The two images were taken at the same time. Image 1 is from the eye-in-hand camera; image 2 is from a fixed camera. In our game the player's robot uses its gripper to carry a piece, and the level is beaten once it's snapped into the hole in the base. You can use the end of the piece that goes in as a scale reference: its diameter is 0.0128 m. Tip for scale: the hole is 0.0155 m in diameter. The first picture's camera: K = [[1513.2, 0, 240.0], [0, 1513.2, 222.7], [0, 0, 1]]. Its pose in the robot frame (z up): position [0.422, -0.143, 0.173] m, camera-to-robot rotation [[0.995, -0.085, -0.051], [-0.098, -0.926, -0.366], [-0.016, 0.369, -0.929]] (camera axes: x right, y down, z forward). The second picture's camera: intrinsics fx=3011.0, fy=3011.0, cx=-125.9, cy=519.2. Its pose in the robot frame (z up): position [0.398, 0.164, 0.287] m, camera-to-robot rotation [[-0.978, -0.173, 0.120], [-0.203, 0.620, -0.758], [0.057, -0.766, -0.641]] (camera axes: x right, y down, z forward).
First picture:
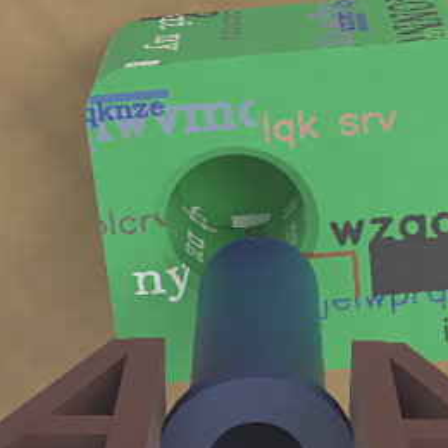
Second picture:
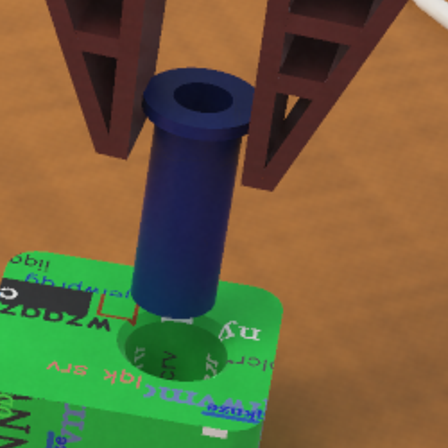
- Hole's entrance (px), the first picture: (235, 225)
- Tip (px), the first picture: (258, 291)
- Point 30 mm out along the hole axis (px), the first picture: (229, 348)
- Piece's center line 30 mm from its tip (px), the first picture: (257, 440)
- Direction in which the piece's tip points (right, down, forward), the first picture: [0.02, -0.40, 0.92]
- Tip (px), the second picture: (173, 295)
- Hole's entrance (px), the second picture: (177, 344)
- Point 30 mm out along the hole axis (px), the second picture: (202, 176)
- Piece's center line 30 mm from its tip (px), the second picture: (199, 121)
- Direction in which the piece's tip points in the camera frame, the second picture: [-0.07, 0.79, 0.61]
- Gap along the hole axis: 4.6 mm
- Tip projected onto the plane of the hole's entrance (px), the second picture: (169, 319)
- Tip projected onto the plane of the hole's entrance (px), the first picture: (258, 273)
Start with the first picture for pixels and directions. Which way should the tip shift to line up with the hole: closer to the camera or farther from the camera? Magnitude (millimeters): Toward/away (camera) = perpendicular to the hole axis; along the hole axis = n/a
Closer, 5.6 mm
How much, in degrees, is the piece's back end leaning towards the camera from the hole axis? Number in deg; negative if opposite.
-2
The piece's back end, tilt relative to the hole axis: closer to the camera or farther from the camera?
Farther
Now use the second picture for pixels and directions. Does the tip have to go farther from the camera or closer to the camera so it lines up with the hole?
Closer
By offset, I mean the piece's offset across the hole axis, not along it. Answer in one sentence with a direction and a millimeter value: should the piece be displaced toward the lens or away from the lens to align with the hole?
It should be displaced 6.0 mm toward the lens.
